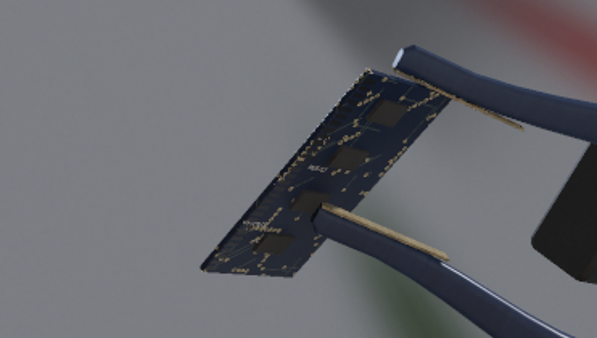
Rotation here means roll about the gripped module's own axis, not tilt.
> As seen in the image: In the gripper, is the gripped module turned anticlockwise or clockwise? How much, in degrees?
15° clockwise
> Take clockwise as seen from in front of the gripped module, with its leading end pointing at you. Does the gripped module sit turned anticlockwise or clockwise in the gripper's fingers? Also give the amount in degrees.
15° clockwise
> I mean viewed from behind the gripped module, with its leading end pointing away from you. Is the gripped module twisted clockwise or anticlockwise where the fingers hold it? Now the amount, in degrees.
15° anticlockwise
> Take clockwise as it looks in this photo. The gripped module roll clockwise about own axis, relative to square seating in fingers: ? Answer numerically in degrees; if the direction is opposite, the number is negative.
+15
